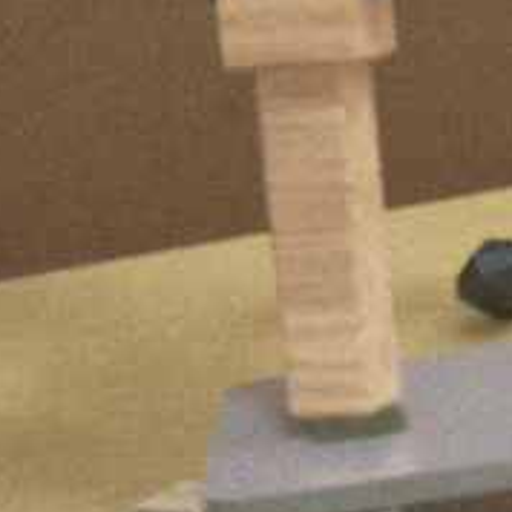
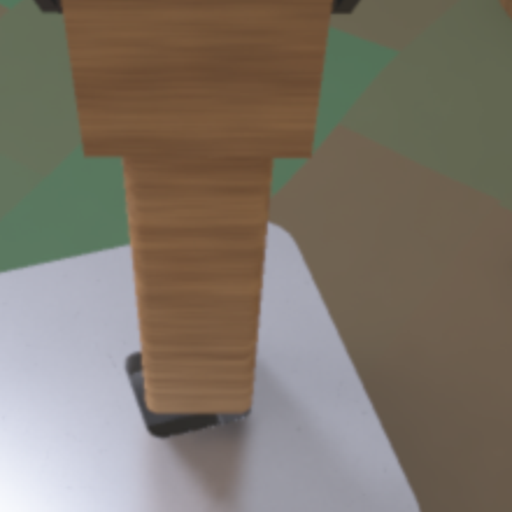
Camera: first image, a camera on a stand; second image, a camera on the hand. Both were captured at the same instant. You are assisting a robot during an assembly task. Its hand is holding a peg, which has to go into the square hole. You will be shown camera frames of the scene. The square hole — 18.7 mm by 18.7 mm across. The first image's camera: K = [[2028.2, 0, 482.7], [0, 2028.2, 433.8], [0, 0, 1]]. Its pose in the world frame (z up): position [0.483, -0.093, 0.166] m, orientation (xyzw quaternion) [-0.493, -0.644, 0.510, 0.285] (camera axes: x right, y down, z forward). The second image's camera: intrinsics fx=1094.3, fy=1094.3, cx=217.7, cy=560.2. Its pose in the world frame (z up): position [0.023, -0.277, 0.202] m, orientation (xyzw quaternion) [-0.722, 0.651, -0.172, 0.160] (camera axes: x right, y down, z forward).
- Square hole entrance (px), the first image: x=359, y=424
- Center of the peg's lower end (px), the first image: x=345, y=406
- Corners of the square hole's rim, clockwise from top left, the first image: x=313, y=416, x=404, y=403, x=406, y=431, x=311, y=445
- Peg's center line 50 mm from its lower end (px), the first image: x=321, y=153
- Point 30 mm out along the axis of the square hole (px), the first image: x=334, y=278
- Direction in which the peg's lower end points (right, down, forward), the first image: [0.08, 0.97, 0.22]
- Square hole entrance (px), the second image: x=187, y=385
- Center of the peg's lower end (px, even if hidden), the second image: x=199, y=369
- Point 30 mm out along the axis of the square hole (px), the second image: x=190, y=268
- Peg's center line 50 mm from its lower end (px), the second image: x=198, y=175
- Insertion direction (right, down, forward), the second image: [-0.04, 0.45, 0.89]
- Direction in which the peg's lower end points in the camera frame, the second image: [-0.01, 0.35, 0.94]
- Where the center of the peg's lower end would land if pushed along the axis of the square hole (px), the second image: x=198, y=383
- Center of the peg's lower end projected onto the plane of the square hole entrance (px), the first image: x=348, y=425
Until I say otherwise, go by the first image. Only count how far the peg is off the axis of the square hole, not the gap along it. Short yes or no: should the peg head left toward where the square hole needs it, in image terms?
No
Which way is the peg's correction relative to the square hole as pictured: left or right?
Right
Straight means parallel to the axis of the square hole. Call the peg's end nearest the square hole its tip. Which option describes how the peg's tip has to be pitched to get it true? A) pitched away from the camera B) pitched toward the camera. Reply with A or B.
A
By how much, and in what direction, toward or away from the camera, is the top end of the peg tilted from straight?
5° away from the camera
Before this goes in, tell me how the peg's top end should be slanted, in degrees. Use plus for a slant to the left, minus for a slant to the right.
+4°
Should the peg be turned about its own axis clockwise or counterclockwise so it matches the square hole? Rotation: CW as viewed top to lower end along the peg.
Counterclockwise
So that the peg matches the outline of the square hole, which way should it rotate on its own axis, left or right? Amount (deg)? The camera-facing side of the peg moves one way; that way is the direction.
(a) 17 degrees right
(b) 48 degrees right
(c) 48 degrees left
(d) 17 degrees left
a
